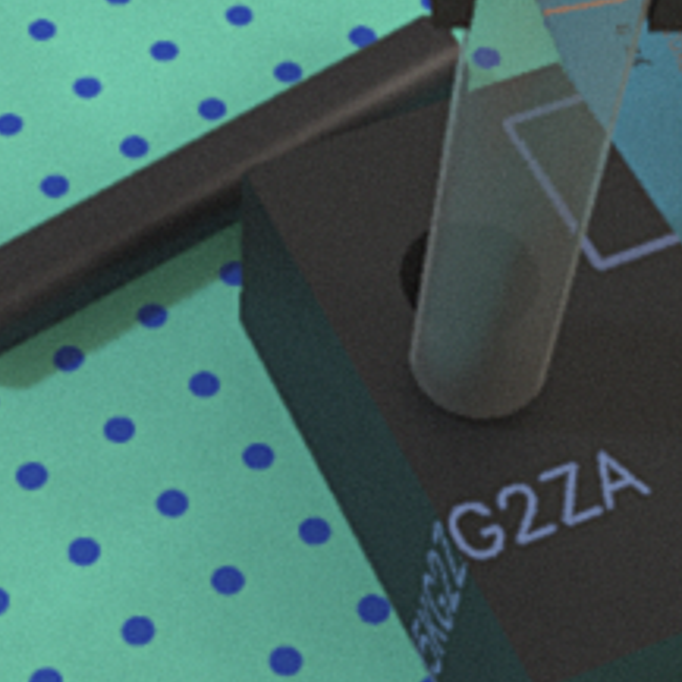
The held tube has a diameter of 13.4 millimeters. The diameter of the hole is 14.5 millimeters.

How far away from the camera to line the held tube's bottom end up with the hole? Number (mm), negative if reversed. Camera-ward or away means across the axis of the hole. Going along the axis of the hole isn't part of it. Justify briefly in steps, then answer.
Tip at (477, 365), hole at (469, 277)
Gap along the axis ≈ 1.1 mm
Pushed straight in, it lands at (475, 372)
Its miss has a component of 91.5 px closer to the camera
Scale that way ≈ 8.08 px/mm
Offset = 91.5 / 8.08 = 11.3 mm
=> 11.3
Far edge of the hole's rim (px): (481, 223)
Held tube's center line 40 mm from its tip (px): (537, 91)
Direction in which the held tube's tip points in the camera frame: [-0.01, 0.48, 0.88]
